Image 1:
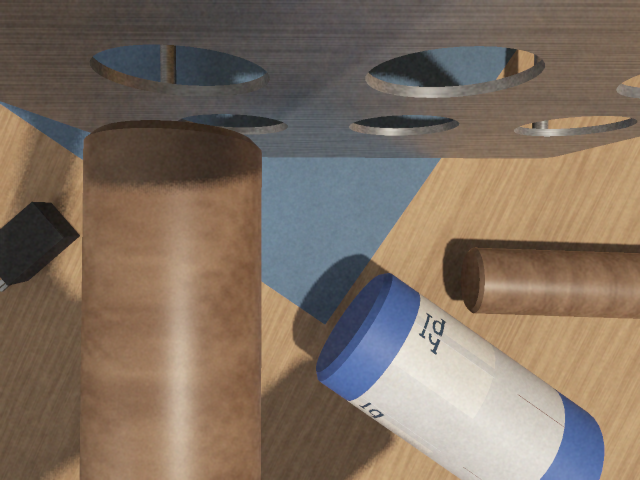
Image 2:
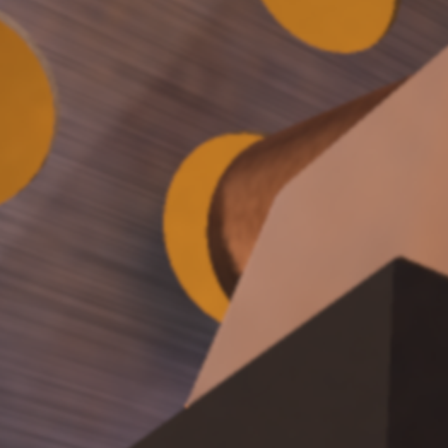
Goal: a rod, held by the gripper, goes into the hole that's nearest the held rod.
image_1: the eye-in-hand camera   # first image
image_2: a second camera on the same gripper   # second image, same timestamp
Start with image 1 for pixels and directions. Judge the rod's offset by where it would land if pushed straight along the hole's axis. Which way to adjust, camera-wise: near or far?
Far.
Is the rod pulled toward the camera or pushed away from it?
pulled
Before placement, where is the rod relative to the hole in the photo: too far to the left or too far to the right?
It's too far to the left.
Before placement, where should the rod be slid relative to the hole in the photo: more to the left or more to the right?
It should be slid more to the right.
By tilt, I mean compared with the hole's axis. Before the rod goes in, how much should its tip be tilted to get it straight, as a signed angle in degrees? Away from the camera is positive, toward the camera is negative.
-4°
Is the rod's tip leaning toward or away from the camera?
It's leaning away from the camera.
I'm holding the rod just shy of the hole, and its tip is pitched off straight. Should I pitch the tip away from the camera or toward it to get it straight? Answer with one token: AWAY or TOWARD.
TOWARD
